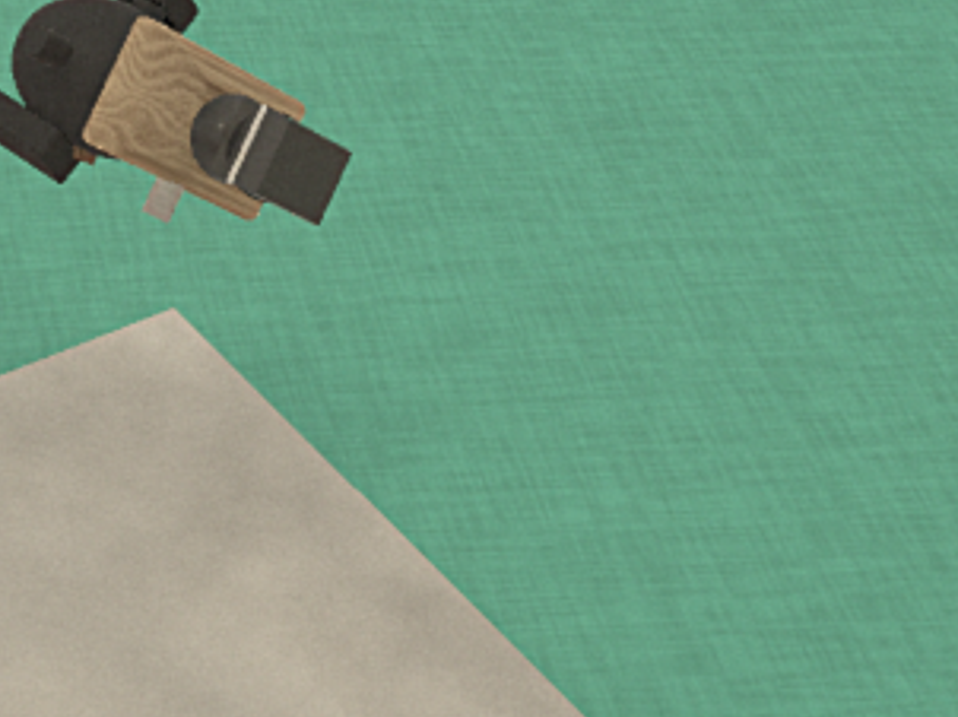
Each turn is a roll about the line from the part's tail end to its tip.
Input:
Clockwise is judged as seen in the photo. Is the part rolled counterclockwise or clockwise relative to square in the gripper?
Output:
counterclockwise
